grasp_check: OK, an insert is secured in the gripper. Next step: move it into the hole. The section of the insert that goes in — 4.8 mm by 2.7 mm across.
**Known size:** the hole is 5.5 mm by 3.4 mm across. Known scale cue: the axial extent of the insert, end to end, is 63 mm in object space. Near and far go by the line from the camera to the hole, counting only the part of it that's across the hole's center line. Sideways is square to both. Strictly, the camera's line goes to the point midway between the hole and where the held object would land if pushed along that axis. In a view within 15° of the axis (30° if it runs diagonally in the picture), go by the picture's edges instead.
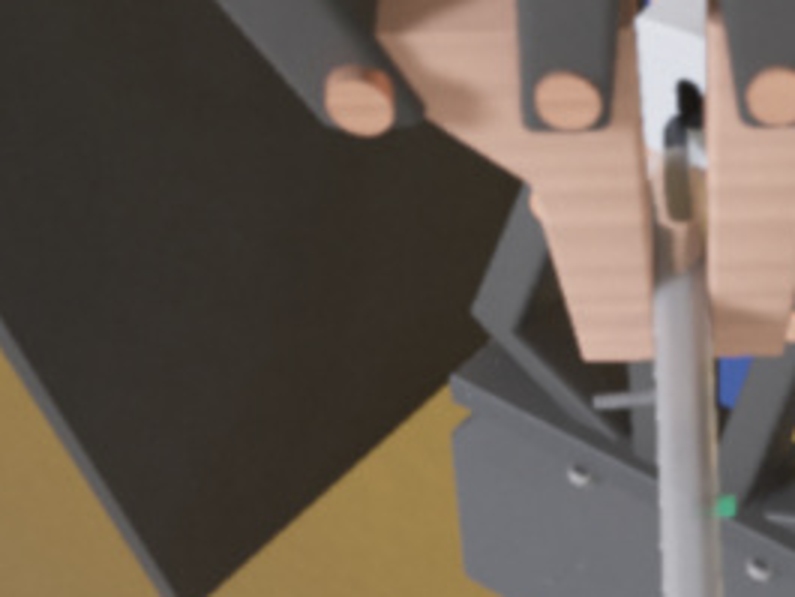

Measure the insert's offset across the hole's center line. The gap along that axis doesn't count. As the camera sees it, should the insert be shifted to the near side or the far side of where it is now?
the near side
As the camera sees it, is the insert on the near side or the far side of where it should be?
the far side
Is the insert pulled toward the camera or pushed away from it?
pushed
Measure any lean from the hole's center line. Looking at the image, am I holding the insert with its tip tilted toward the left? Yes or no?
Yes
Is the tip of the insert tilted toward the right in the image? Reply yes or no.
no
